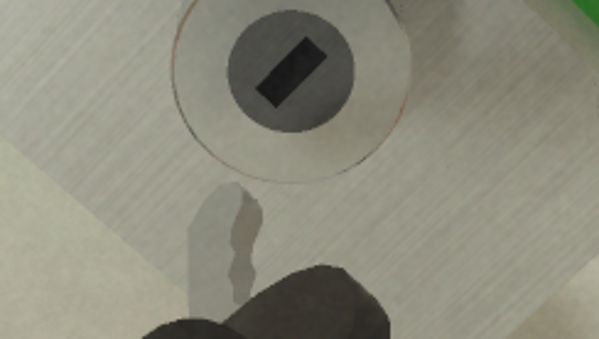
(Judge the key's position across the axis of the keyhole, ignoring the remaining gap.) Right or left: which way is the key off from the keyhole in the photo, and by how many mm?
Left, 6.3 mm

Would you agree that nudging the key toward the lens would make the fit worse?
No

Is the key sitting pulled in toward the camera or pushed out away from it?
Pushed out away from the camera, 8.0 mm.

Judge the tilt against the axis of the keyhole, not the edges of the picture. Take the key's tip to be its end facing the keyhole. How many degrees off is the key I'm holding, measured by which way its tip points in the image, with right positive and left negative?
-3°

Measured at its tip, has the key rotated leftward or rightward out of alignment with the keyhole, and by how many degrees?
Leftward, 3°

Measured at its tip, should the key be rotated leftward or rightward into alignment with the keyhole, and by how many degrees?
Rightward, 3°
